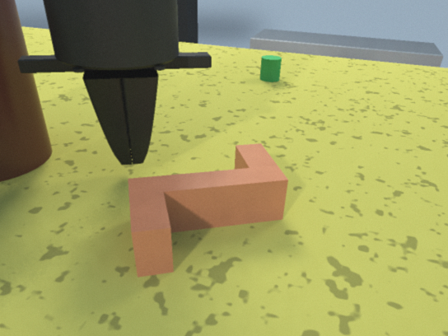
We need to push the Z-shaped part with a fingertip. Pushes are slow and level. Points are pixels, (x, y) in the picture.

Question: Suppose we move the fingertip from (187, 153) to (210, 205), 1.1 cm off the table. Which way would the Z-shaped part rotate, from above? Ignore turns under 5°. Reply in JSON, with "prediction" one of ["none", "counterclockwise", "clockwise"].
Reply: {"prediction": "none"}
